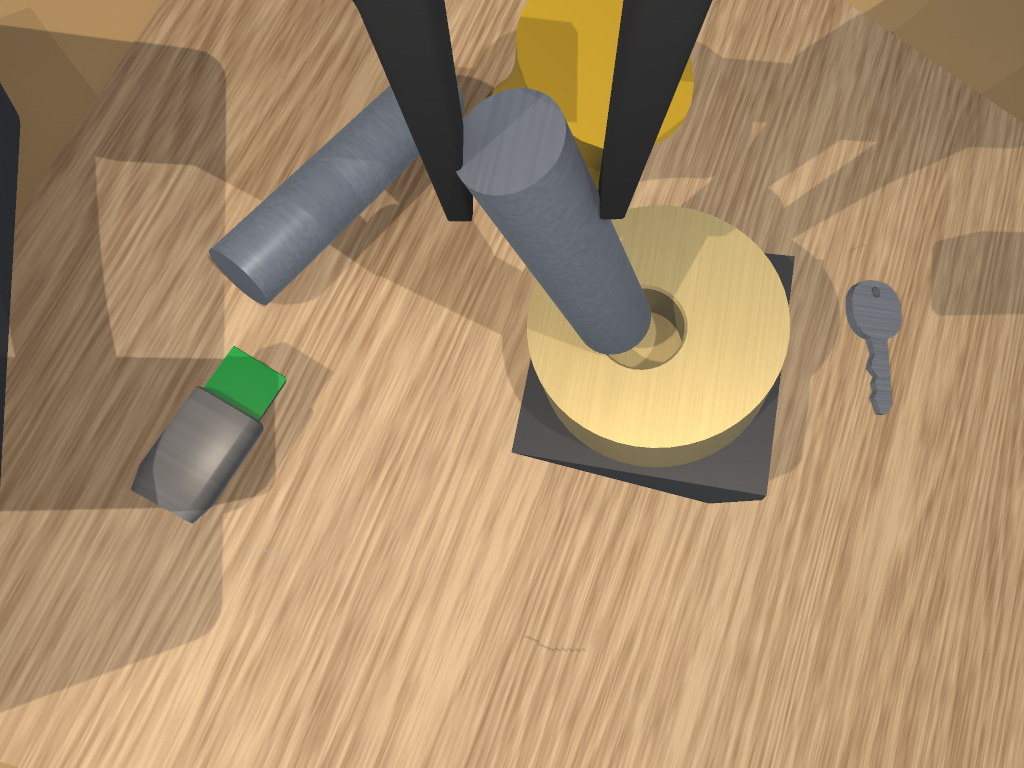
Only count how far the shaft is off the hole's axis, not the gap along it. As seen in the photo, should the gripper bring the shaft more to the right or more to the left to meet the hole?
It should bring it more to the right.
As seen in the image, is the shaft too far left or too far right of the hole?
Too far left
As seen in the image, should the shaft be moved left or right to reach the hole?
Right
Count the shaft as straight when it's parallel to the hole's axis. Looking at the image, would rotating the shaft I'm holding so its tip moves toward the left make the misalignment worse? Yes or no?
No
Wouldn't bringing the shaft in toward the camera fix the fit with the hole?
Yes
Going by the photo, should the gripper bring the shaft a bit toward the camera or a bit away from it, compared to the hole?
A bit toward the camera, 1.3 mm.
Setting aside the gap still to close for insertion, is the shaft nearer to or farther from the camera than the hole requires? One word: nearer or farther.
farther
